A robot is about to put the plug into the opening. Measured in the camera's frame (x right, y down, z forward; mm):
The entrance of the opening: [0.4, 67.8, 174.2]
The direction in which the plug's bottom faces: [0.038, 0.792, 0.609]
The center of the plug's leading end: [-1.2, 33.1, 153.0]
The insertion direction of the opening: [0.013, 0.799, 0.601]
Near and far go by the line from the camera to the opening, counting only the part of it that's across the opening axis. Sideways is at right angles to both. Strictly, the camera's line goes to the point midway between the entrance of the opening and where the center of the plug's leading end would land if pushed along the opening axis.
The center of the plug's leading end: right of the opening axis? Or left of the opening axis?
Left

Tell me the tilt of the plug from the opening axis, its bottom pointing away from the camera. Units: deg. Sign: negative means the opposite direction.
1

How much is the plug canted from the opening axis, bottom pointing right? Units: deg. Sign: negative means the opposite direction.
1

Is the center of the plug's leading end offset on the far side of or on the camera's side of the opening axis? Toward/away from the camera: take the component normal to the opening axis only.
Far side
